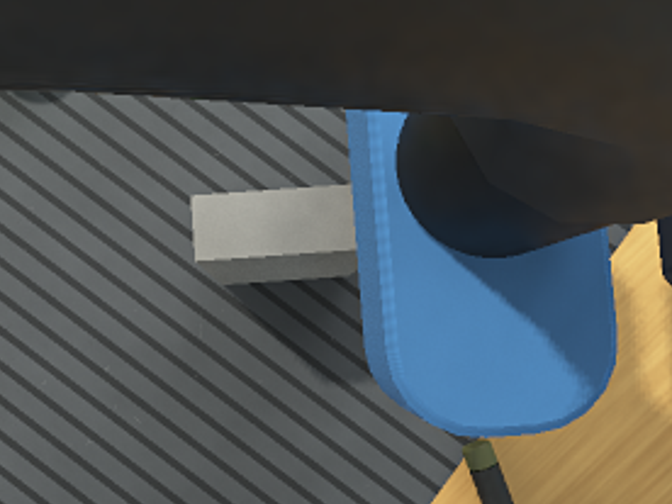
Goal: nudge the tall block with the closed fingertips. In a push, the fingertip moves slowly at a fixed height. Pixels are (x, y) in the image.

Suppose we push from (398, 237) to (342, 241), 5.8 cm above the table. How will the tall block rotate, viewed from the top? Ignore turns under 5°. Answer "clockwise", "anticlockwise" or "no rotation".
no rotation
